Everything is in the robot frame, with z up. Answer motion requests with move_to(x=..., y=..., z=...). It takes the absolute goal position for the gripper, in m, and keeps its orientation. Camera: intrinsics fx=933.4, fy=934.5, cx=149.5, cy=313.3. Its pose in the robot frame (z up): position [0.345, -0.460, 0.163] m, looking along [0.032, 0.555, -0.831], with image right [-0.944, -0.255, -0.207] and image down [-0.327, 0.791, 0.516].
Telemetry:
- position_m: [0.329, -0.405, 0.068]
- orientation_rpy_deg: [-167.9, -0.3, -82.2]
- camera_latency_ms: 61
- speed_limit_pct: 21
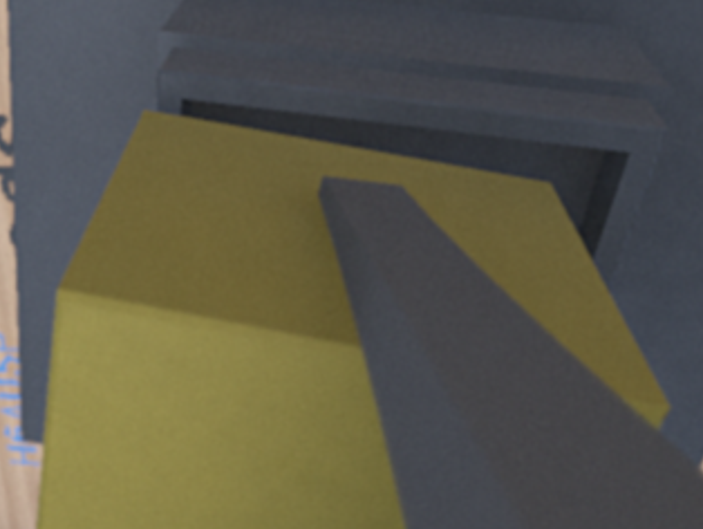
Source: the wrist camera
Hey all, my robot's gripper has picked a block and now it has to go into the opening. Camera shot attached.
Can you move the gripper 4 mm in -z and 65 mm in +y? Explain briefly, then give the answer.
Now at [0.329, -0.405, 0.068]
Move by [0.000, 0.065, -0.004]
x: 0.329 + 0.000 = 0.329
y: -0.405 + 0.065 = -0.340
z: 0.068 - 0.004 = 0.064
Answer: move_to(x=0.329, y=-0.340, z=0.064)
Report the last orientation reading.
[-167.9, -0.3, -82.2]
